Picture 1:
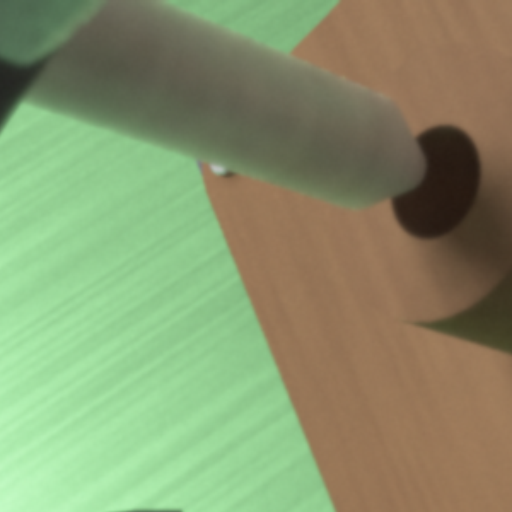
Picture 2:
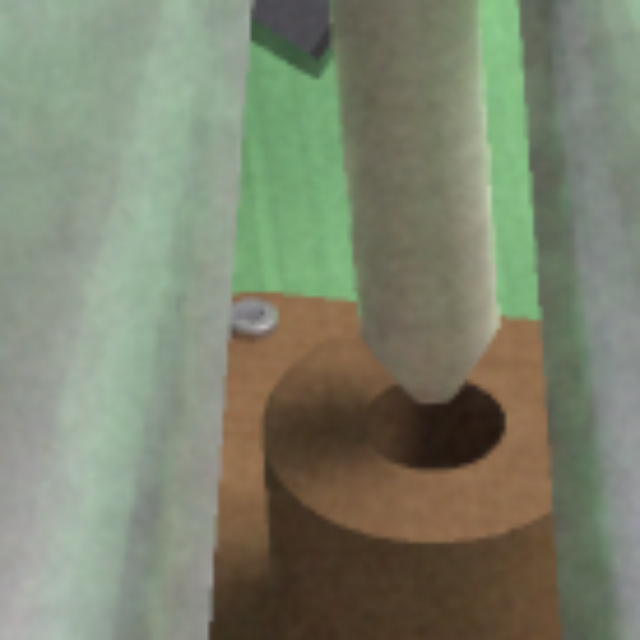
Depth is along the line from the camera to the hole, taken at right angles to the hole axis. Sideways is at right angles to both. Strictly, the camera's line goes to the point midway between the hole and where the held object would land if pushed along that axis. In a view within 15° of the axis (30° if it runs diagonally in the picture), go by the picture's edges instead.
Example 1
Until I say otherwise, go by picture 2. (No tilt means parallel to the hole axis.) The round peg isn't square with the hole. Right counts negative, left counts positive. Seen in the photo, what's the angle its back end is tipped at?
3°
